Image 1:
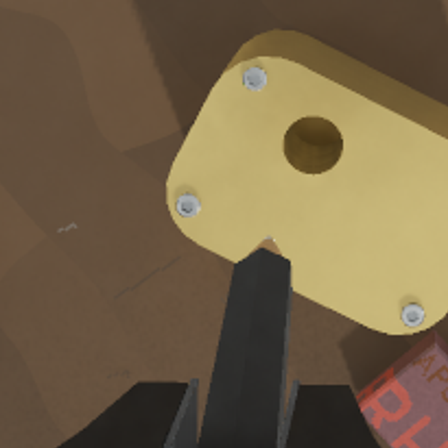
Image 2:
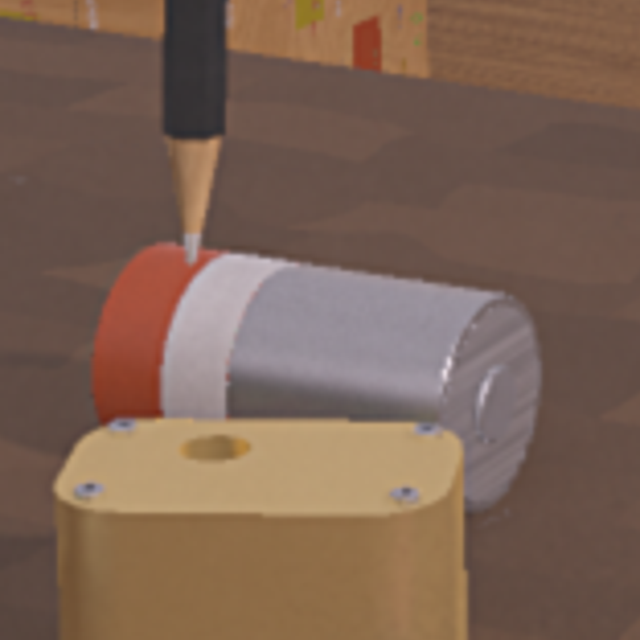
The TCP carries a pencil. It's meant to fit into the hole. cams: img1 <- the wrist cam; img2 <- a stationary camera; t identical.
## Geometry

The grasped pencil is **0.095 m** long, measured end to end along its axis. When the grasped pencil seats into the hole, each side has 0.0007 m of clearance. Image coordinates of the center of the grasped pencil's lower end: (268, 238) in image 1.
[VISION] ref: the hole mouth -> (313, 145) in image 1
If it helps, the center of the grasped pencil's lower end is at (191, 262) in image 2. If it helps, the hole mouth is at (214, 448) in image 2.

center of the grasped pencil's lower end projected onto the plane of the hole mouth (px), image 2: (196, 471)

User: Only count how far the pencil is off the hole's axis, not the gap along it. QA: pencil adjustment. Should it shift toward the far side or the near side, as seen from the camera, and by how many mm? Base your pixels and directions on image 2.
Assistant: Far side, 8.4 mm
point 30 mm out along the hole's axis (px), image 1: (301, 191)
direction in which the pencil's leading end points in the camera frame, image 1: [-0.11, -0.13, 0.99]
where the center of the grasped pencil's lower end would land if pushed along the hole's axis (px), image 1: (283, 187)

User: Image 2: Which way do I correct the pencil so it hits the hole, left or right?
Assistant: right

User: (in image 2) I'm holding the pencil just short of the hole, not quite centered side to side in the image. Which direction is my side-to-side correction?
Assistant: Rightward.
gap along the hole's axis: 29.6 mm

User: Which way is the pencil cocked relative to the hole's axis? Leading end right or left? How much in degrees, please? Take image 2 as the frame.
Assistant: left, 3°

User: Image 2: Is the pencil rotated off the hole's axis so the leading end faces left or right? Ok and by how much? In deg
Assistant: left, 3°
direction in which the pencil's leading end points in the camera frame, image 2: [-0.04, 0.98, 0.18]
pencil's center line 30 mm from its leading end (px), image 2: (195, 47)

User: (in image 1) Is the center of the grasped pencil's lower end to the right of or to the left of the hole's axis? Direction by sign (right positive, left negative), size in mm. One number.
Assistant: -5.0

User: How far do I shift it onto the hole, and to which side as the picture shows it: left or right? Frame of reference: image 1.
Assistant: 5.0 mm to the right
